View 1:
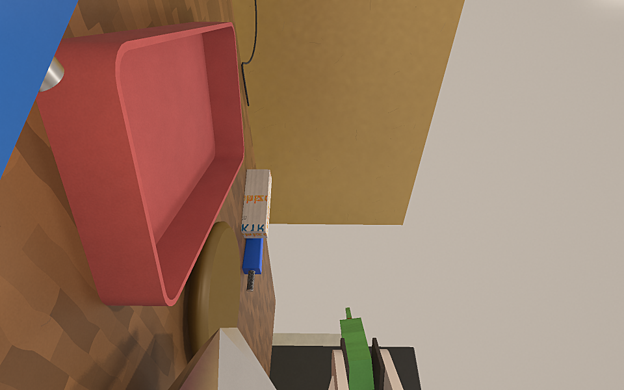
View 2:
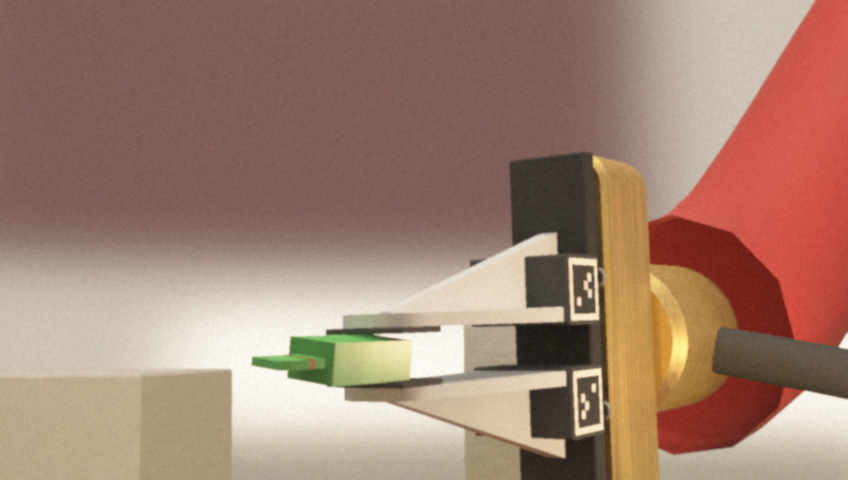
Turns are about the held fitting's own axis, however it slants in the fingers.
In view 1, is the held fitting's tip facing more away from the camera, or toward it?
away
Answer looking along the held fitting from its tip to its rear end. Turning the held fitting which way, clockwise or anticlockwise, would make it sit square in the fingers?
anticlockwise
